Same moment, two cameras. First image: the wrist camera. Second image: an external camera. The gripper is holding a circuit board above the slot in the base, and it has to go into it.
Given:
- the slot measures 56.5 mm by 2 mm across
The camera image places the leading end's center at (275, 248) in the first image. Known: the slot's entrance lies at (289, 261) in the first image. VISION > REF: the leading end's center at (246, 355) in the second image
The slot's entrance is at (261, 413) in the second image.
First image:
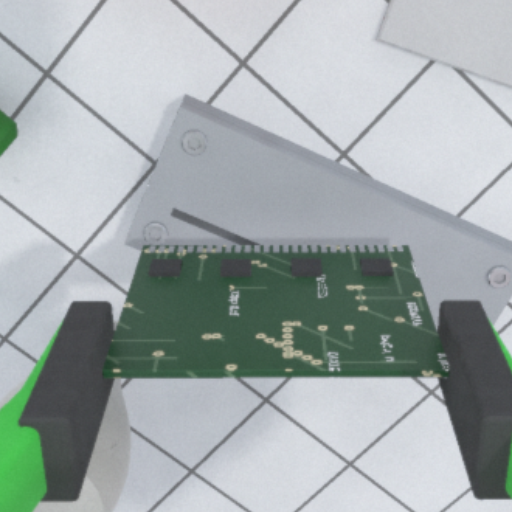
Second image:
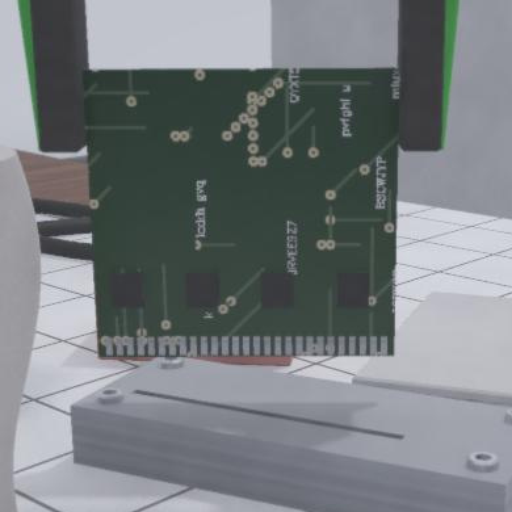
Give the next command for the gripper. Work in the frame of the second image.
Turn the circuit board 25° clockwise, as seen from its rear end. Shift the circuit board 2.6 mm right and 7.0 mm towards the camera. Then push it straight in.

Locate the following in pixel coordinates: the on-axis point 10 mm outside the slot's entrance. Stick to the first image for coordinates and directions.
(289, 279)

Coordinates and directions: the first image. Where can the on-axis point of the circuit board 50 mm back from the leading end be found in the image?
(276, 363)

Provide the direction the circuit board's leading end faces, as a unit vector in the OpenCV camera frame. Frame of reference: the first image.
[-0.01, -0.46, 0.89]

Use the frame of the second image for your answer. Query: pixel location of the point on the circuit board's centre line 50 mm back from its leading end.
(241, 89)

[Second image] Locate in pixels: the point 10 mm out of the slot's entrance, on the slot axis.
(260, 362)

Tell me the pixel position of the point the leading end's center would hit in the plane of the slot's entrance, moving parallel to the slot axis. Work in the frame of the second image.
(247, 400)

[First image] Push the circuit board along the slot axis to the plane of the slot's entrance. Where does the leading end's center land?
(275, 232)
